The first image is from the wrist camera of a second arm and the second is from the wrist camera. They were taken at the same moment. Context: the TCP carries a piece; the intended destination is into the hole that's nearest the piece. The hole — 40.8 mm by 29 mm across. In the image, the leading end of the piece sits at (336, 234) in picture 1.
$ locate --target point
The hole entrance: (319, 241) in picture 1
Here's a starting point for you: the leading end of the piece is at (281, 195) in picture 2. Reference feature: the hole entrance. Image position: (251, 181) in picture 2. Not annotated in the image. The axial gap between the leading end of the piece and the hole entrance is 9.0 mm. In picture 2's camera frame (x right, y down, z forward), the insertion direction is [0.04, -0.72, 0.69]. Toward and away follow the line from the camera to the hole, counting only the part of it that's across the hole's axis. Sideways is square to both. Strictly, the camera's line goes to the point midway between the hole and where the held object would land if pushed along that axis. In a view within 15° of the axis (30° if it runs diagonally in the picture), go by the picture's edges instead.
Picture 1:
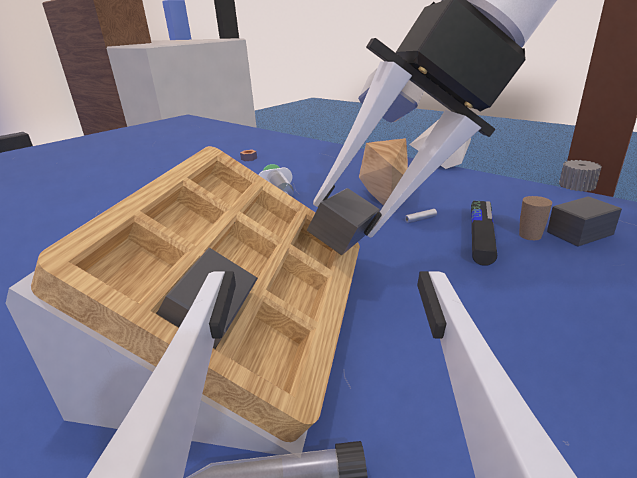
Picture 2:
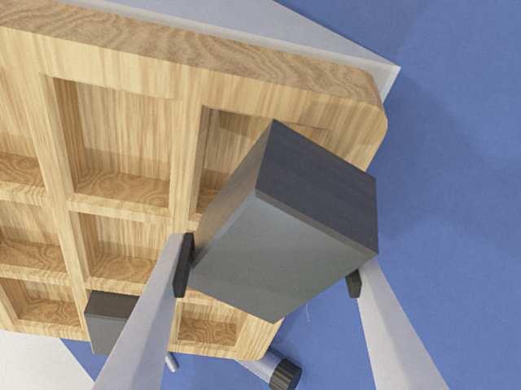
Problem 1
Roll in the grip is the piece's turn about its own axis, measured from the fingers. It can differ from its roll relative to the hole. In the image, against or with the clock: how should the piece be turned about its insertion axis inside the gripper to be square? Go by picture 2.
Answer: against the clock

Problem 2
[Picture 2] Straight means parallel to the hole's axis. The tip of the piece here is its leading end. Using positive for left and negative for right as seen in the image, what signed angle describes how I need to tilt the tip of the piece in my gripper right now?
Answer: 7.7°

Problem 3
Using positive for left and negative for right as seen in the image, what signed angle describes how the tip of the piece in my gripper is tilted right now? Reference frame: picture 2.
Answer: -7.7°

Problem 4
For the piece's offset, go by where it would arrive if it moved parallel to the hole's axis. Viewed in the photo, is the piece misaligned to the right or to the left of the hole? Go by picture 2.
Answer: Right

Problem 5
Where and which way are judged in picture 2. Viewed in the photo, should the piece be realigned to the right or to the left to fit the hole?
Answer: Left

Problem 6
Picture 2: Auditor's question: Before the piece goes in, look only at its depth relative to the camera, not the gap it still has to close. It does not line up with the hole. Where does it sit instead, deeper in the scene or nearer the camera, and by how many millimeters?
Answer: Nearer the camera, 4.0 mm

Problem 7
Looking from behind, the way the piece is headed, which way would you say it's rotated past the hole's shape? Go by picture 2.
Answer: Clockwise.

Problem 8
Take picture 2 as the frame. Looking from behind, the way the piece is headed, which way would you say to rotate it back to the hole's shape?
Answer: Counterclockwise.

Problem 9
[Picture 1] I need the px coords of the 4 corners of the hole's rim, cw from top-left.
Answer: (308, 216), (341, 238), (331, 268), (293, 244)

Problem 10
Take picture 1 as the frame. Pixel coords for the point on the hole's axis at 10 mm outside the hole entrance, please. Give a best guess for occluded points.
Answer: (327, 230)

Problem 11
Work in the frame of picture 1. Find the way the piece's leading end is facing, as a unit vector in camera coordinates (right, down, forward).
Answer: [-0.40, 0.77, 0.50]

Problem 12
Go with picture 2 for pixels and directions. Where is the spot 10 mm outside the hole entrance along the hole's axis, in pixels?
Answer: (249, 207)

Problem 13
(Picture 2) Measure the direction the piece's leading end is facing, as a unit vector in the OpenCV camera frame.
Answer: [0.17, -0.70, 0.70]

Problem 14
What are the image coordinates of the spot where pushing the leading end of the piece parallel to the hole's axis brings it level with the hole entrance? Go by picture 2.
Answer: (281, 172)

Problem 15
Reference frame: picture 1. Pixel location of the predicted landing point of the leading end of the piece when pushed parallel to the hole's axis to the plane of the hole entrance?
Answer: (329, 243)

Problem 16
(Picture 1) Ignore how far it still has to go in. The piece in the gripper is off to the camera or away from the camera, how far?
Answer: Away from the camera, 6.4 mm.

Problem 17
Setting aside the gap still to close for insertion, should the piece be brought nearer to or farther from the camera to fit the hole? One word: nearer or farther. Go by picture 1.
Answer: nearer
